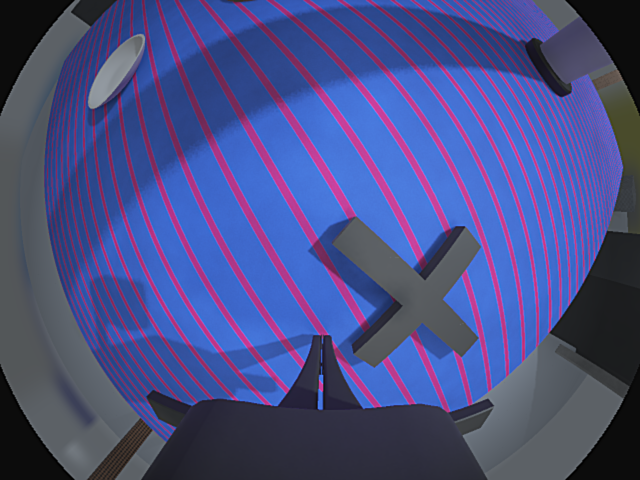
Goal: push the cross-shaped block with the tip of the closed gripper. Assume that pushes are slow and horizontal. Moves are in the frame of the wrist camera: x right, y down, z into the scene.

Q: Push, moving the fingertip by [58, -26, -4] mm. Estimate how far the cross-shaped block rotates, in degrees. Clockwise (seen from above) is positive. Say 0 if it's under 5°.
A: 0

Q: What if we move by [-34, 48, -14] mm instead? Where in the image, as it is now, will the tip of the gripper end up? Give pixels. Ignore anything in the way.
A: [270, 403]
